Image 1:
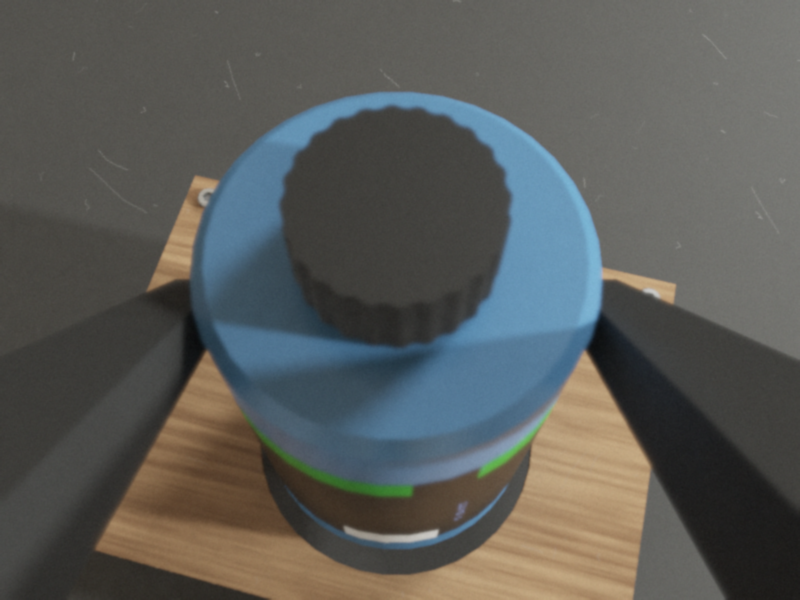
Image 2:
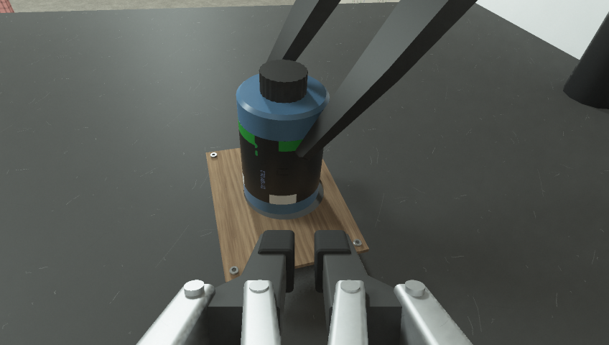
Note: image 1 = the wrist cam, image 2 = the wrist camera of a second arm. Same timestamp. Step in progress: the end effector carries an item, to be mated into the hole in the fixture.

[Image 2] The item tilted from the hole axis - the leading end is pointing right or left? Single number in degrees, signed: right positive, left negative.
0
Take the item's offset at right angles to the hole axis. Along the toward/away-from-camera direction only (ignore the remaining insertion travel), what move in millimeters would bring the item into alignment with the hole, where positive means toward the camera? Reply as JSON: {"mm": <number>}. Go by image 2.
{"mm": -1.0}
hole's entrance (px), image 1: (395, 433)
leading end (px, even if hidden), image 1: (396, 421)
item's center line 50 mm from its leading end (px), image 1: (395, 329)
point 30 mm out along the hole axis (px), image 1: (395, 387)
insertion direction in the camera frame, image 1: [0.00, 0.41, 0.91]
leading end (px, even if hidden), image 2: (281, 188)
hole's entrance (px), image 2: (284, 188)
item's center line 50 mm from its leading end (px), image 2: (282, 128)
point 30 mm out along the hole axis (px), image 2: (284, 155)
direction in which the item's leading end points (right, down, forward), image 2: [-0.06, 0.74, 0.68]
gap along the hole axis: 1.6 mm
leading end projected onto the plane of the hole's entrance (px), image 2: (281, 189)
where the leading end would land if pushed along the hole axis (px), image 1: (396, 423)
